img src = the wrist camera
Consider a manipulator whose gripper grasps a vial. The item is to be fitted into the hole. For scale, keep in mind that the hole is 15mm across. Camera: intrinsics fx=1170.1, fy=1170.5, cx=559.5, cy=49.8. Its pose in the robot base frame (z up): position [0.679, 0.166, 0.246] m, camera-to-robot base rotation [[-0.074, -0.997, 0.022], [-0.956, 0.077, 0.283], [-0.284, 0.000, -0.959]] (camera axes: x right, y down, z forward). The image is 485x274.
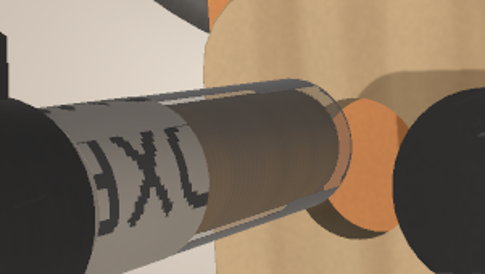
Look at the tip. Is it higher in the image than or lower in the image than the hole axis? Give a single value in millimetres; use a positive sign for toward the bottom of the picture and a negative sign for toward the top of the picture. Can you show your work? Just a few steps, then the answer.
Tip at (296, 143), hole at (356, 168)
Gap along the axis ≈ 8.9 mm
Pushed straight in, it lands at (338, 136)
Its miss has a component of 34.7 px toward the top of the picture
Scale that way ≈ 9.48 px/mm
Offset = 34.7 / 9.48 = 3.7 mm
Answer: -3.7

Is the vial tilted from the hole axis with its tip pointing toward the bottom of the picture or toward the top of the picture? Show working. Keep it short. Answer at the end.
Tip at (296, 143)
30 mm back along its center line: (99, 188)
If it were straight, that would be at (94, 173)
The difference has a component of 15.5 px toward the bottom of the picture
At about 13.51 px/mm, that's 15.5 / 13.51 = 1.1 mm
Its back end leans asin(1.1 / 30) = 2° that way, so its tip points toward the top of the picture
Answer: Up

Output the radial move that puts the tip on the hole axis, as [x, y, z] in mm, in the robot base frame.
[-3.5, -1.7, 0.0]

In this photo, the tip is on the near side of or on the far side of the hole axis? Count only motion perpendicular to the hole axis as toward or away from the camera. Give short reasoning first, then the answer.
Tip at (296, 143), hole at (356, 168)
Gap along the axis ≈ 8.9 mm
Pushed straight in, it lands at (338, 136)
Its miss has a component of 11.6 px to the far side
Scale that way ≈ 8.57 px/mm
Offset = 11.6 / 8.57 = 1.4 mm
Answer: Far side

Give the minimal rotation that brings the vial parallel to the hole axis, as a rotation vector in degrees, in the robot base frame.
[-1, 2, 0]

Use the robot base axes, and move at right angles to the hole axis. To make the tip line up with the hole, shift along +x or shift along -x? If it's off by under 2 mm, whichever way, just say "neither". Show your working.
Move toward the bottom of the picture ≈ 3.7 mm, along [-0.99, -0.11, 0.00]
Move to the far side ≈ -1.4 mm, along [-0.11, 0.99, 0.00]
x: 3.7 × -0.99 + -1.4 × -0.11 = -3.5 mm
Answer: -x

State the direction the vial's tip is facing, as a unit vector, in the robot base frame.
[0.04, 0.01, -1.00]

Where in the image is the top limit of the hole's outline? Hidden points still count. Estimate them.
(343, 99)

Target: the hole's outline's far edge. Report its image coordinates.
(293, 179)

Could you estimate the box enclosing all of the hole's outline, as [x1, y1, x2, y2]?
[292, 98, 421, 239]

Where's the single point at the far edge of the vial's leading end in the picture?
(245, 152)

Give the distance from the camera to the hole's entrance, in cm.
12.6 cm

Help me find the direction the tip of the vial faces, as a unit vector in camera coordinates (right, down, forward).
[0.27, -0.04, 0.96]

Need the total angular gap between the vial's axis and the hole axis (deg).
2
